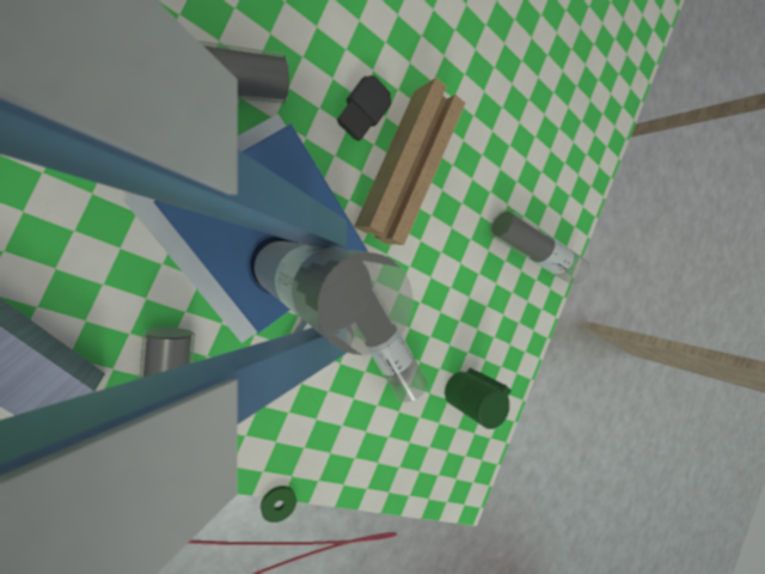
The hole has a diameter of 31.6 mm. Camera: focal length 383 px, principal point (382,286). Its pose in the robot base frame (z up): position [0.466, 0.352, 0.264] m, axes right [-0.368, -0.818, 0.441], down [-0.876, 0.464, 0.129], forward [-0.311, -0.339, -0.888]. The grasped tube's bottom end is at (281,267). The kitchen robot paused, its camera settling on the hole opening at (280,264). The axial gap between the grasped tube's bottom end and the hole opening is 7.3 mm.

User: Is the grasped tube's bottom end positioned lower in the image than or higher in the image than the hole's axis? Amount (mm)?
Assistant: lower, 1.4 mm
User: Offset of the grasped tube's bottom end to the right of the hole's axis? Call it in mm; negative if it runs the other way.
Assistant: -0.6
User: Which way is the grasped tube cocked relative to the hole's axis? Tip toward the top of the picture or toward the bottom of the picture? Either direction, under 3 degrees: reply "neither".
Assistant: neither
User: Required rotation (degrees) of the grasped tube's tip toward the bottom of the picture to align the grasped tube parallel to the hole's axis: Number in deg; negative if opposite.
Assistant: 0.1
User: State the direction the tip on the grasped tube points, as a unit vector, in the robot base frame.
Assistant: [0.00, -0.01, -1.00]
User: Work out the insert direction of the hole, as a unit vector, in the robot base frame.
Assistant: [0.00, 0.00, -1.00]
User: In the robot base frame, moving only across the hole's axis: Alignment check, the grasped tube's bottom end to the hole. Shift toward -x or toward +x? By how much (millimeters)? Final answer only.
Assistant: +x, 1.0 mm
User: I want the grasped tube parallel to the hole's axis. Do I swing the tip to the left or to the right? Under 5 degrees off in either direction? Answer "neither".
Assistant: neither
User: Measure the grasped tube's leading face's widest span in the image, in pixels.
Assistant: 48 px
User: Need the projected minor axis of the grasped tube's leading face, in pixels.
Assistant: 47 px
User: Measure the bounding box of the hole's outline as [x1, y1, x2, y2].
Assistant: [250, 235, 307, 292]
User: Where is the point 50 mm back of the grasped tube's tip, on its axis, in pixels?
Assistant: (305,277)
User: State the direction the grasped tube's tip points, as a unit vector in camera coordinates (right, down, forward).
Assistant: [-0.44, -0.13, 0.89]
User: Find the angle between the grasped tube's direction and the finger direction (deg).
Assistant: 36.5 degrees
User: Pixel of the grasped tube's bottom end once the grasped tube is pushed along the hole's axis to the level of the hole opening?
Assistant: (279,266)
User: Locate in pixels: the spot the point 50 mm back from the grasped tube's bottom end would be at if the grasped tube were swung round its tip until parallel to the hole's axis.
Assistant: (306,277)
